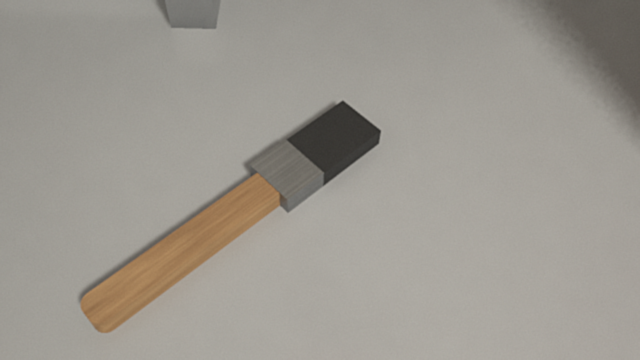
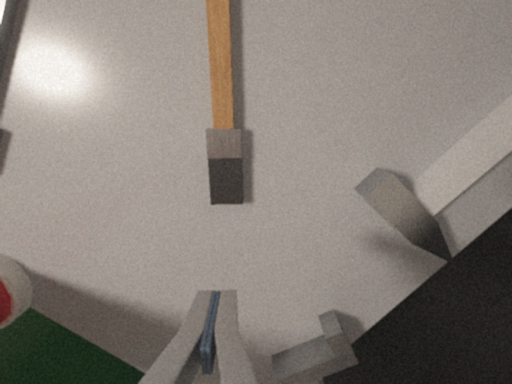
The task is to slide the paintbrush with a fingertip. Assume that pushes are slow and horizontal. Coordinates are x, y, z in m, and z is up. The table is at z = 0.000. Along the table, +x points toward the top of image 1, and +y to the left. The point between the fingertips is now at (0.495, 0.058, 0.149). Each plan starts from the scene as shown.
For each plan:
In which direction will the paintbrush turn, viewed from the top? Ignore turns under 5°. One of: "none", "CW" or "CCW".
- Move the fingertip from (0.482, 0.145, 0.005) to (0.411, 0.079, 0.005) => CW
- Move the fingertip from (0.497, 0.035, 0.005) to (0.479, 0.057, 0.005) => none
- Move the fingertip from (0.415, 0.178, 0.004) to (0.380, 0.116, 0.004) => CCW
